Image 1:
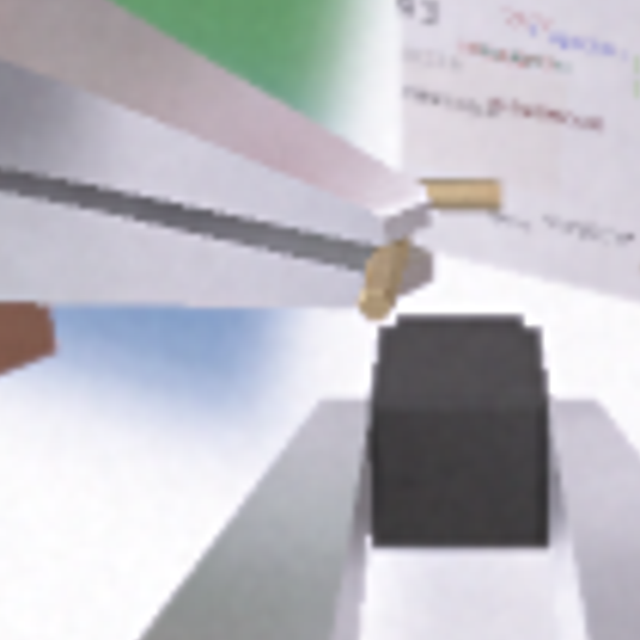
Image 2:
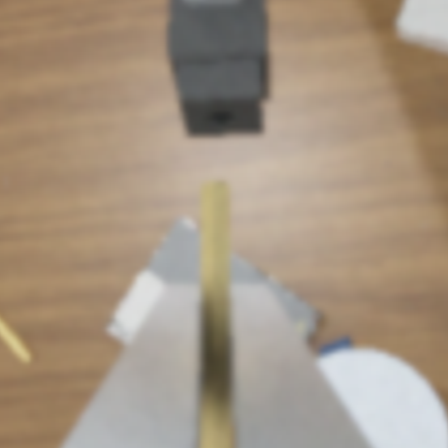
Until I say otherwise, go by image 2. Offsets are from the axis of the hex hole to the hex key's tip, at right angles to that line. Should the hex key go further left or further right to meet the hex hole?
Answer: right
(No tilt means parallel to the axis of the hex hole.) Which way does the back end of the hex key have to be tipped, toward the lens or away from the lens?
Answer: Toward the lens
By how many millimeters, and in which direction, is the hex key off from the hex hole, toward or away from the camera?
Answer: 10 mm toward the camera
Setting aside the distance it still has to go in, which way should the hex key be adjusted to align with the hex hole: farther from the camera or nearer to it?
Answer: Farther
